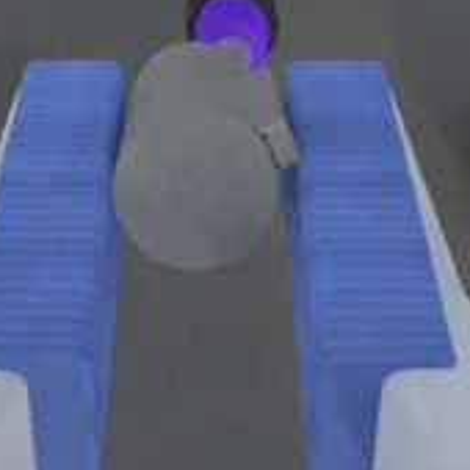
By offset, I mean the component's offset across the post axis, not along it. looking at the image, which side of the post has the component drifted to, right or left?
left
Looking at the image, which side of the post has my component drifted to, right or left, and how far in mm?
Left, 4.5 mm
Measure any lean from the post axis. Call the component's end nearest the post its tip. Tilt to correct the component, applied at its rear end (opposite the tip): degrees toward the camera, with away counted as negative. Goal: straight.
-5°
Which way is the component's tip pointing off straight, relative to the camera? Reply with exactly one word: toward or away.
away
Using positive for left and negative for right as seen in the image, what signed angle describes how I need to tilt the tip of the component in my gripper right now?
-2°
